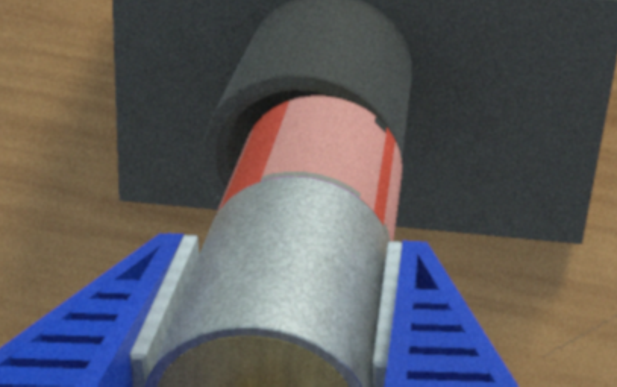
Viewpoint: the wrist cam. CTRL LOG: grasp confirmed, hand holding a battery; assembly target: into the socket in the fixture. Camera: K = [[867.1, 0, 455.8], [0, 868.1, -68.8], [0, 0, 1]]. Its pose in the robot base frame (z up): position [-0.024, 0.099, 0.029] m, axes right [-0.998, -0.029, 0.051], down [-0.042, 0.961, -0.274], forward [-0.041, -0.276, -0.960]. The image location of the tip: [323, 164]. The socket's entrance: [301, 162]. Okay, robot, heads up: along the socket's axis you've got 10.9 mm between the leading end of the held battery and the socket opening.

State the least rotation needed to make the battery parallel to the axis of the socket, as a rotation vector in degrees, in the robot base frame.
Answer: [0, 0, 0]
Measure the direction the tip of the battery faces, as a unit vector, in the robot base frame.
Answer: [-0.04, -0.59, -0.81]
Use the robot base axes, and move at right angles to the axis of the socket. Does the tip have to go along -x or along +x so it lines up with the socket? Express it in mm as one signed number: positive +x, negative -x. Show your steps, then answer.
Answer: Move right ≈ -4.7 mm, along [-0.97, 0.21, -0.11]
Move farther from the camera ≈ 8.8 mm, along [0.24, 0.78, -0.58]
x: -4.7 × -0.97 + 8.8 × 0.24 = 6.7 mm
So: 6.7
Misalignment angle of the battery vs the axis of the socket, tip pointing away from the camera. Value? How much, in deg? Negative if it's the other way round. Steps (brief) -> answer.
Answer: If it were straight, the battery would be seen about 36° from end-on
It's seen about 36° from end-on
Its rear end leans 36 - 36 = 0°
So: 0
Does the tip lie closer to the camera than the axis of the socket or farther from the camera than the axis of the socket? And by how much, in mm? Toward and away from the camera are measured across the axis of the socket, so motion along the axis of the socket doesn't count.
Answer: 8.8 mm closer
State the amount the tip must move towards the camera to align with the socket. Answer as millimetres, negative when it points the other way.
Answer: -8.8
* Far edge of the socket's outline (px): [284, 222]
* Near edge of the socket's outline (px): [319, 97]
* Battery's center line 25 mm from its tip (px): [301, 245]
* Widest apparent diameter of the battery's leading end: 157 px
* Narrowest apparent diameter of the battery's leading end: 131 px
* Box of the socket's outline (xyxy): [224, 94, 378, 225]
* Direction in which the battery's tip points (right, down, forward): [0.01, -0.35, 0.94]
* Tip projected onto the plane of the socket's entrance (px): [330, 134]
